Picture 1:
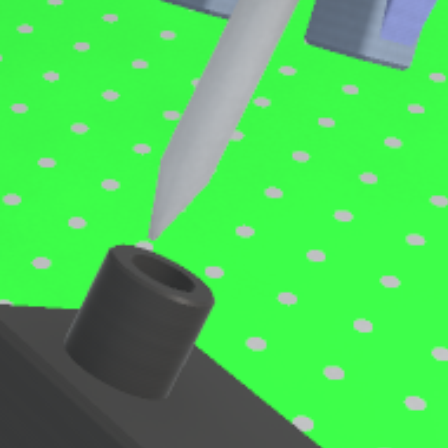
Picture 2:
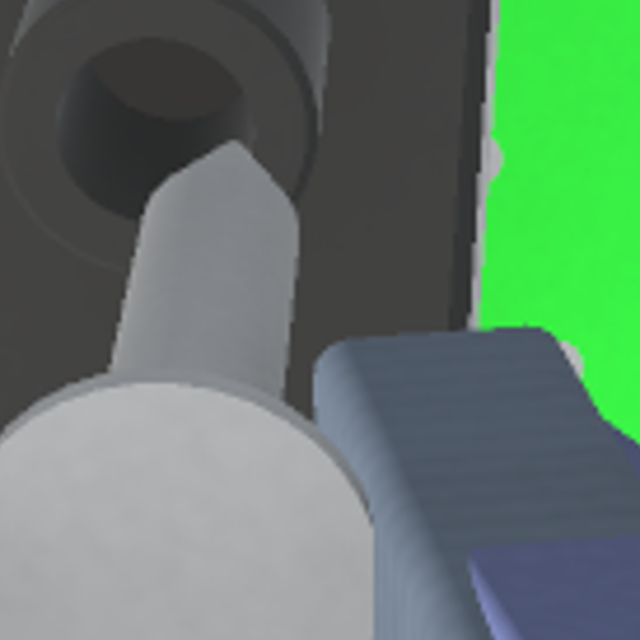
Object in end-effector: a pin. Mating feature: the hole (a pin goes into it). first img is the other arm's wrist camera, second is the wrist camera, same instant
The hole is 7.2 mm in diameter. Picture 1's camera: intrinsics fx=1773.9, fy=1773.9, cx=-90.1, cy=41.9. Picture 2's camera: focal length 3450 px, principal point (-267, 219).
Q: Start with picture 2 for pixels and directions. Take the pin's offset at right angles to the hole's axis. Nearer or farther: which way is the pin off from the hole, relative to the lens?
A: Nearer
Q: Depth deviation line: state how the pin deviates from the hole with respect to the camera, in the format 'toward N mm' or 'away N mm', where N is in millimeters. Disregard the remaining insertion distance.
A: toward 1 mm
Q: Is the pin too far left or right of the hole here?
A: right
